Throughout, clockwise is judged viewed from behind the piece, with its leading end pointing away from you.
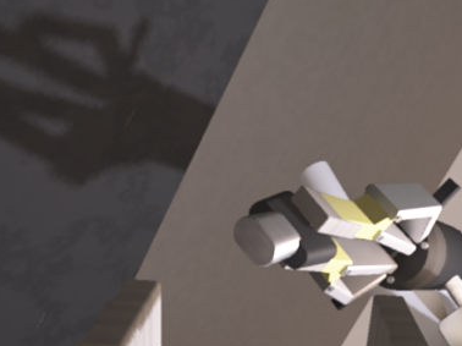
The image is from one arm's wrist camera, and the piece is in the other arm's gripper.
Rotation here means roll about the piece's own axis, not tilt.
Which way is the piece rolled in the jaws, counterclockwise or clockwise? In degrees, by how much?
Counterclockwise, 5.5°
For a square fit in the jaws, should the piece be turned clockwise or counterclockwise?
Clockwise
